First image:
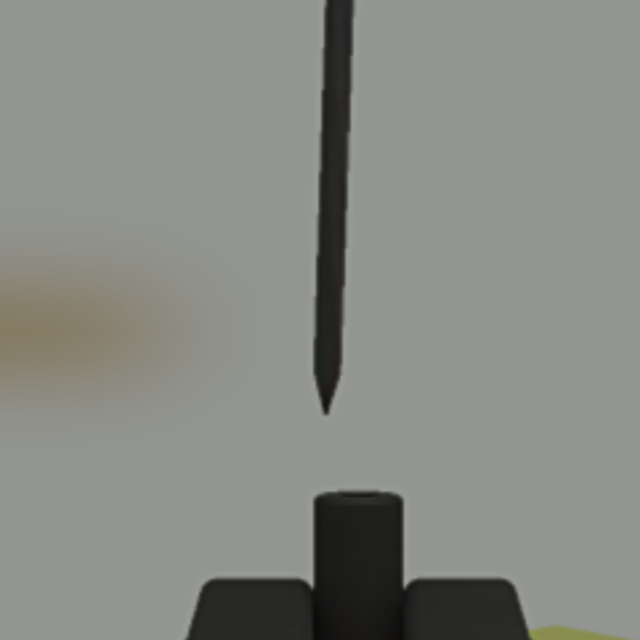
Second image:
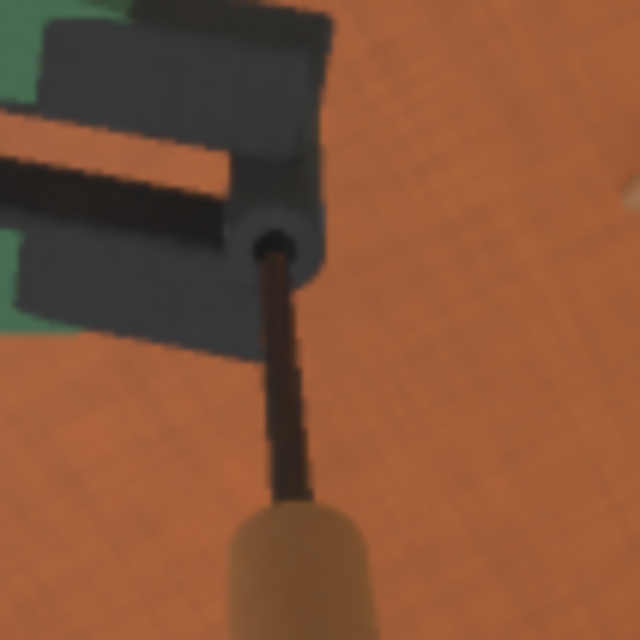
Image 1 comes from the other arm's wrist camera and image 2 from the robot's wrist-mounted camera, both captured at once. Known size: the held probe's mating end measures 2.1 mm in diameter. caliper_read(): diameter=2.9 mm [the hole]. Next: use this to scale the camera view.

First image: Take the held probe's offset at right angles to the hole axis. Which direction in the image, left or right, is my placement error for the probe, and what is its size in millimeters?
Left, 2.4 mm
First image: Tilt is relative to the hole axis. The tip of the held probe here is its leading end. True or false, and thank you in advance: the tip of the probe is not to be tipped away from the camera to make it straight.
False
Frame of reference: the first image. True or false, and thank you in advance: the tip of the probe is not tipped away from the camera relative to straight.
True
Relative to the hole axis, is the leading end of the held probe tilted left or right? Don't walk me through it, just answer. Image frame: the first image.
left
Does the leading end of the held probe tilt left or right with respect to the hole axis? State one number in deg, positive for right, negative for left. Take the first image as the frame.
-2.1
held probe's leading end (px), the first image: (325, 415)
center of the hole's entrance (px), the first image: (358, 494)
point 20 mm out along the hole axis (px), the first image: (358, 224)
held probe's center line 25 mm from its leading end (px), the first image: (337, 69)
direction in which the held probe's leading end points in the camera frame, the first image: [-0.04, 0.99, 0.13]
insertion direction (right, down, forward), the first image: [0.00, 0.98, 0.18]
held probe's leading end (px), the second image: (272, 251)
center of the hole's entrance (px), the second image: (274, 250)
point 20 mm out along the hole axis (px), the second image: (273, 384)
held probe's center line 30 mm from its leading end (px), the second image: (292, 505)
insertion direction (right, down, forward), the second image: [-0.03, -0.54, 0.84]
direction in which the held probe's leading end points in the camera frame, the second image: [-0.06, -0.58, 0.81]
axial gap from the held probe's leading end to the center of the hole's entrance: 6.0 mm
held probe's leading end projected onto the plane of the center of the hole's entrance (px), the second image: (272, 216)
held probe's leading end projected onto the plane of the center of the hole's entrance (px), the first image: (326, 495)
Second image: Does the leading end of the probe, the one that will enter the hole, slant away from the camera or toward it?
toward
